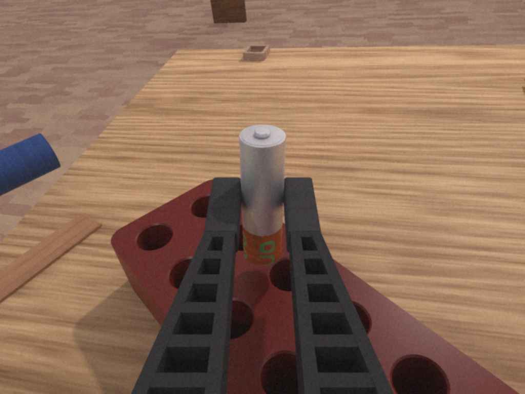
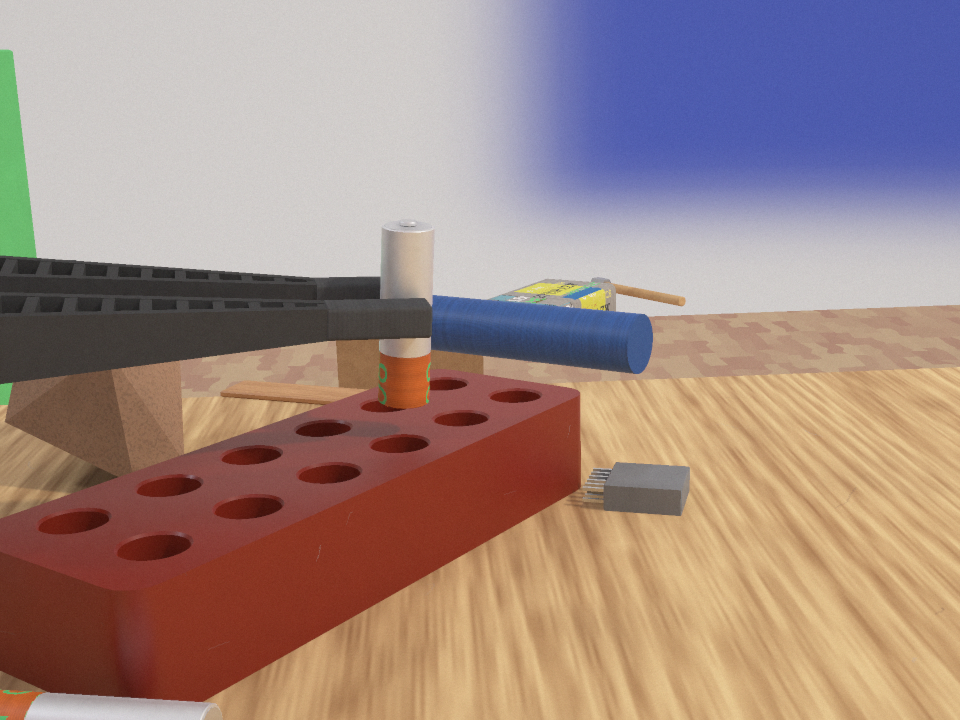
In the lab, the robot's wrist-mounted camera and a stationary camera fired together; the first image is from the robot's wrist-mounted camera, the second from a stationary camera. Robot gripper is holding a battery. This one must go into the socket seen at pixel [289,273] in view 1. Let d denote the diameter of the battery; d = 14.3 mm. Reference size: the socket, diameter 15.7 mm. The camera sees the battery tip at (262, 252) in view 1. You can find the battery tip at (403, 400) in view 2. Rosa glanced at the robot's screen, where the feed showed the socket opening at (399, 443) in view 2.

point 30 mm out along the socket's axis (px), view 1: (285, 216)
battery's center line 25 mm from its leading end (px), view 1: (262, 199)
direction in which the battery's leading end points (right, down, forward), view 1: [0.00, 0.80, 0.60]
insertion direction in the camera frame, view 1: [0.09, 0.76, 0.64]
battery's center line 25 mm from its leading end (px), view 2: (405, 315)
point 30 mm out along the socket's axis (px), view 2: (394, 336)
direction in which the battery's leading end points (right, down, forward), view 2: [-0.04, 0.95, 0.31]
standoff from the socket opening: 9.3 mm
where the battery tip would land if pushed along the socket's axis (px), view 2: (405, 432)
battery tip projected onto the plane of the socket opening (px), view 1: (264, 268)
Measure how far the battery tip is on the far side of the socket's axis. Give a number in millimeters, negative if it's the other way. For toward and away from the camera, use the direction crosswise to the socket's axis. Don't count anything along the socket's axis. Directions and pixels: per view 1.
3.8
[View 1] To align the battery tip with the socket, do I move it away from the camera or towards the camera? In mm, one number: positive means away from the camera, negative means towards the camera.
-3.8
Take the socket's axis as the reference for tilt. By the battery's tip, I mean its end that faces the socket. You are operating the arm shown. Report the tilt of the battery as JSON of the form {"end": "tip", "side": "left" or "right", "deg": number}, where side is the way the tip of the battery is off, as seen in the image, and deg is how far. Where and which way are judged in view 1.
{"end": "tip", "side": "left", "deg": 5}
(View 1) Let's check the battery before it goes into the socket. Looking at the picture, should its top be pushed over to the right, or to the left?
Left
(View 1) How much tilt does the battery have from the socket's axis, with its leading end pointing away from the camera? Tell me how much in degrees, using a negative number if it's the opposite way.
-3
